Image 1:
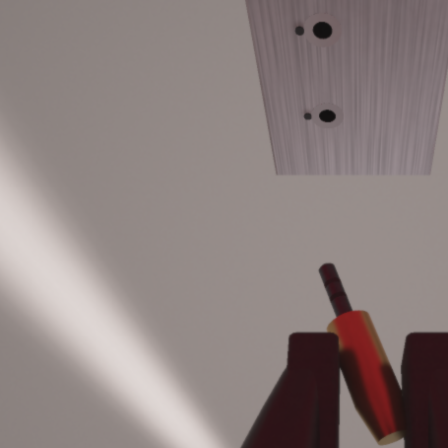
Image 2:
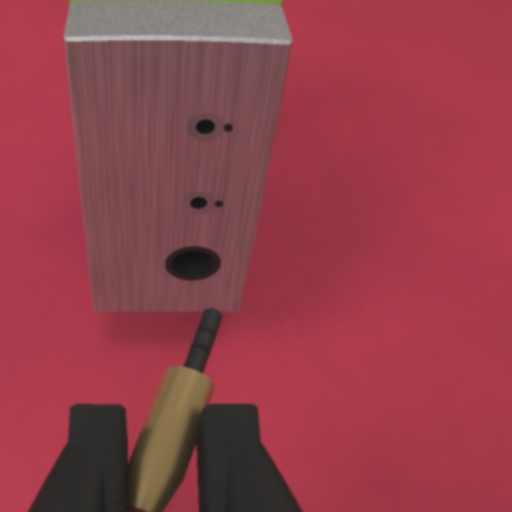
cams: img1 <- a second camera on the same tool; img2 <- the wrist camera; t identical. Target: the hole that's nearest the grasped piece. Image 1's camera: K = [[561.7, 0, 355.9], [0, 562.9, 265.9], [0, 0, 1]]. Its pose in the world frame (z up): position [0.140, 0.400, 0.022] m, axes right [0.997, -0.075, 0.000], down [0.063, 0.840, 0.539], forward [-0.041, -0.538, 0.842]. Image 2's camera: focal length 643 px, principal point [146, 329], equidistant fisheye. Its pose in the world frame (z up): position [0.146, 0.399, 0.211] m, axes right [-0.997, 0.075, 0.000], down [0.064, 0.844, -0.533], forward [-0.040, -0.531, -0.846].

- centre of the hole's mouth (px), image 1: [327, 116]
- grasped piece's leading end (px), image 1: [325, 266]
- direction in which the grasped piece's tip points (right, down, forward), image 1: [-0.34, -0.78, 0.53]
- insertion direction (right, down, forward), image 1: [0.00, -0.84, 0.54]
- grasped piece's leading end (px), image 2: [213, 312]
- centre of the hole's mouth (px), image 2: [205, 126]
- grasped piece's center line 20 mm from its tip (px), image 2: [177, 413]
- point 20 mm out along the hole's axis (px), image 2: [211, 191]
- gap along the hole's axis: 46.7 mm
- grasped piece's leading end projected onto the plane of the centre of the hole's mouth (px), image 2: [199, 134]
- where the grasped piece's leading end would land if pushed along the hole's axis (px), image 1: [331, 108]

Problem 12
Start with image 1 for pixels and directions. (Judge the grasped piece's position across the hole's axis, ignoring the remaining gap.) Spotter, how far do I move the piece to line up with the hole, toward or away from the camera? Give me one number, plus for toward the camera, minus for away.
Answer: -2.4 mm
